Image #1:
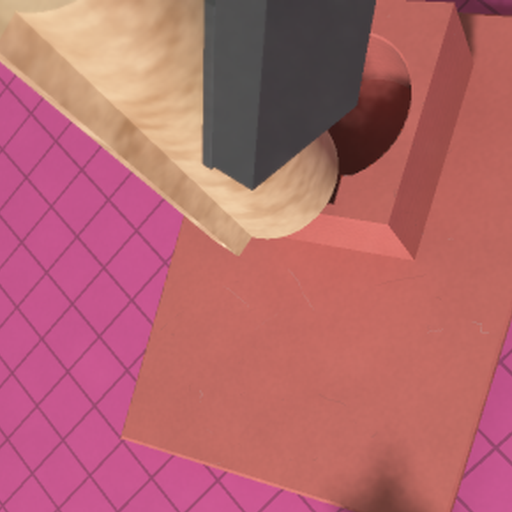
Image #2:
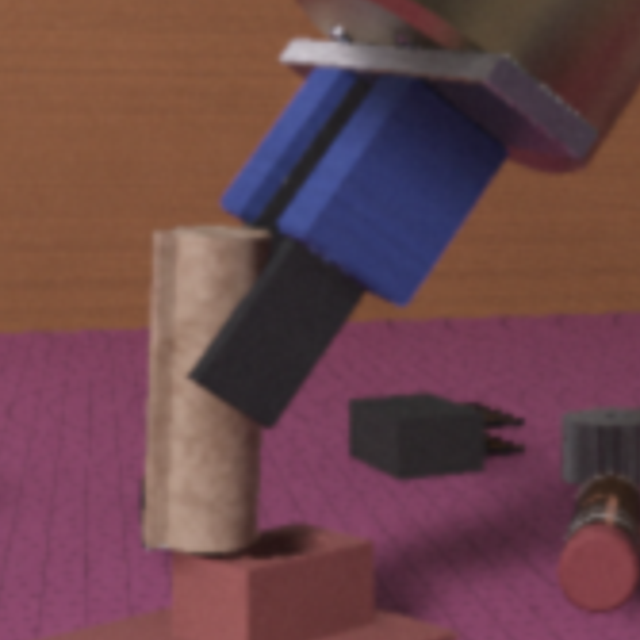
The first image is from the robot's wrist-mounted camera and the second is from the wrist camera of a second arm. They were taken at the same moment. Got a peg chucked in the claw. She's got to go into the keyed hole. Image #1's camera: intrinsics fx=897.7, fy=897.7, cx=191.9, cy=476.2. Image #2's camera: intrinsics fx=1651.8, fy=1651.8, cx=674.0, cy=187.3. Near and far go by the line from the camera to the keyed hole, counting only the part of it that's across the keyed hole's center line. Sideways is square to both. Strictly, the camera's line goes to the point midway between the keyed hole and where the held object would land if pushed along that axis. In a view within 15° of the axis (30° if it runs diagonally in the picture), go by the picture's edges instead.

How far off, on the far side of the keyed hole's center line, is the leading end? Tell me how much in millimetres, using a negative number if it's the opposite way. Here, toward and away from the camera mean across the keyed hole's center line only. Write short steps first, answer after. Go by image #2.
Image #2: leading end at (209, 538), keyed hole at (274, 545)
Image #1: leading end at (274, 174), keyed hole at (336, 105)
Let g be the gap along the axis, d the offset away from image #2's camera, and s the offset to the right in image #2
s ≈ -11.6 mm
In image #2 it looks 1.9 mm out along the axis: 0.97 g + 0.24 d = 1.9
In image #1 it looks -2.0 mm out along the axis: 0.52 g + 0.85 d + 0.11 s = -2.0
Solving: g = 2.6 mm, d = -2.4 mm
Final answer: -2.4
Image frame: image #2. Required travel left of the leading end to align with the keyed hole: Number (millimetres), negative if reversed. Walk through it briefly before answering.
Leading end at (209, 538), keyed hole at (274, 545)
Gap along the axis ≈ 2.6 mm
Pushed straight in, it lands at (209, 552)
Its miss has a component of 64.7 px left
Scale that way ≈ 5.59 px/mm
Offset = 64.7 / 5.59 = 11.6 mm
Final answer: -11.6
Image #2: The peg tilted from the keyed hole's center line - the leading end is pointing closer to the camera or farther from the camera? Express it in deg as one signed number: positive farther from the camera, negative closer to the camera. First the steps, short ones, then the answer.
If it were straight, the peg would be seen about 77° from end-on
It's seen about 73° from end-on
Its tail end leans 77 - 73 = 4° closer to the camera, so its leading end points farther from the camera
Final answer: 4
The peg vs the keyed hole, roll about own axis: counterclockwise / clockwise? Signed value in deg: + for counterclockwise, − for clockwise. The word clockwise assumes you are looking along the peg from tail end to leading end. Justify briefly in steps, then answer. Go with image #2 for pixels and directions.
Across its leading end, its midline runs from (154, 543) to (263, 532)
Matched to the keyed hole, that would run from (162, 548) to (255, 528)
So it's rolled about 19° clockwise
Final answer: -19
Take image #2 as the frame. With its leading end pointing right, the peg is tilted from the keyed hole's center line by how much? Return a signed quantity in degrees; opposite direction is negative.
-2
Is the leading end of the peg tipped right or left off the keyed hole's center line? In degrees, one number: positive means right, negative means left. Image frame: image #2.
-2
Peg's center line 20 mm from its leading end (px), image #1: (222, 109)
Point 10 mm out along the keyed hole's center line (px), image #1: (312, 69)
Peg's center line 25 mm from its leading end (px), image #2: (214, 403)
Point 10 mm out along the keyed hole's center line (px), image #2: (274, 491)
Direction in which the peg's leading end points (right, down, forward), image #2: [-0.06, 1.00, 0.08]
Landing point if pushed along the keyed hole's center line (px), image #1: (281, 181)
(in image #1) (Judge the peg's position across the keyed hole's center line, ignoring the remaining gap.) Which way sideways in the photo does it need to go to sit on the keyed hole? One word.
right
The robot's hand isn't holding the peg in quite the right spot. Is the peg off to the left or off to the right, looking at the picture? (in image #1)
It's off to the left.
